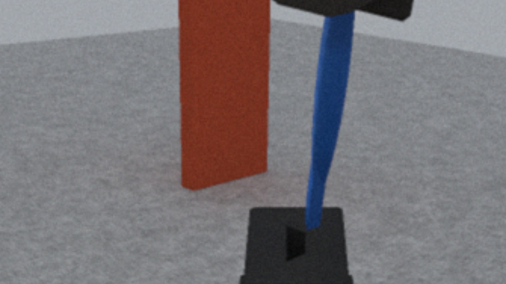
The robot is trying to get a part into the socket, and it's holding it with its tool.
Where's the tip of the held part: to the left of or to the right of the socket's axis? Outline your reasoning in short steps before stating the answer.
Tip at [312, 217], socket at [296, 242]
Gap along the axis ≈ 3.0 mm
Pushed straight in, it lands at [312, 240]
Its miss has a component of 16.1 px to the right
Scale that way ≈ 8.8 px/mm
Offset = 16.1 / 8.8 = 1.8 mm
Final answer: right

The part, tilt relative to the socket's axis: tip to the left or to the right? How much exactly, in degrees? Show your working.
Tip at [312, 217]
20 mm back along its center line: [336, 43]
If it were straight, that would be at [313, 42]
The difference has a component of 22.3 px to the right
At about 9.95 px/mm, that's 22.3 / 9.95 = 2.2 mm
Its back end leans asin(2.2 / 20) = 6° that way, so its tip points to the left
Final answer: 6° left

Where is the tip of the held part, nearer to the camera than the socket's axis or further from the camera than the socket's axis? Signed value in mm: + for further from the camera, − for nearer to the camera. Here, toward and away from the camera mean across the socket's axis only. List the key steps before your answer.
Tip at [312, 217], socket at [296, 242]
Gap along the axis ≈ 3.0 mm
Pushed straight in, it lands at [312, 240]
Its miss has a component of 2.6 px further from the camera
Scale that way ≈ 4.43 px/mm
Offset = 2.6 / 4.43 = 0.6 mm
Final answer: 0.6
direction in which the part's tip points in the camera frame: [-0.11, 0.84, 0.53]
